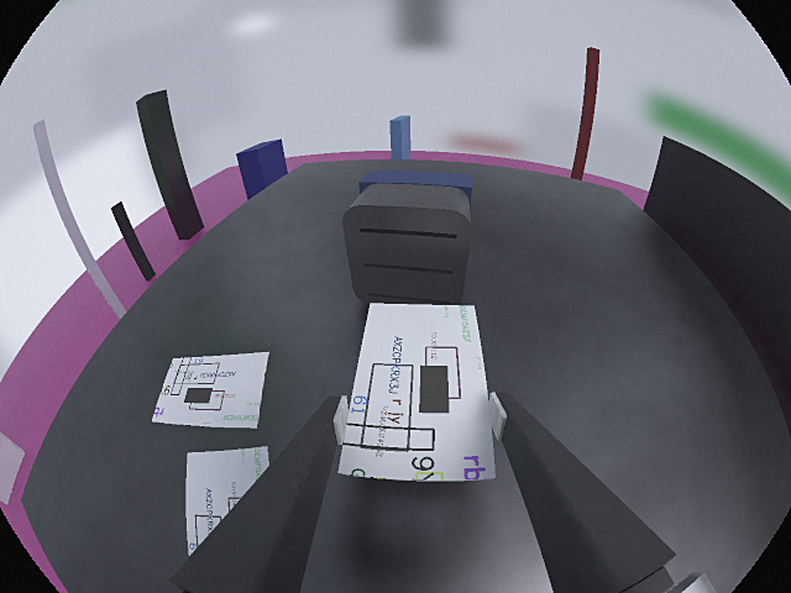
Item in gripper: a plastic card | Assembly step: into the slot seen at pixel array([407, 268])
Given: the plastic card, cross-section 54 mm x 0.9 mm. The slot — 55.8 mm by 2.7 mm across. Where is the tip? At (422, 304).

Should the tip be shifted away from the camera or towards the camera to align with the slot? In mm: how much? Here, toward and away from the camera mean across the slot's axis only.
away, 4 mm
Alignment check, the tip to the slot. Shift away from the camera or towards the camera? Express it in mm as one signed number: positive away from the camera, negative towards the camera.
4
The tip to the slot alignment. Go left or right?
left
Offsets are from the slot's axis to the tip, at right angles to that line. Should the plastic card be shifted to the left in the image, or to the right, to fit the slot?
It should be shifted to the left.
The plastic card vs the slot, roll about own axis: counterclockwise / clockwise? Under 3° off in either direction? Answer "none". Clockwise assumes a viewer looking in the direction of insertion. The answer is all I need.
none
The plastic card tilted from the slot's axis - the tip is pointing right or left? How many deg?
left, 7°
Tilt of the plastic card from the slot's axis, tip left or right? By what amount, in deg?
left, 7°
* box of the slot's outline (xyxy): [363, 263, 453, 274]
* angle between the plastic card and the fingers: 29°
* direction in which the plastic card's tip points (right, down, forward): [0.08, -0.67, 0.74]
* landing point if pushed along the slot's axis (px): (429, 267)
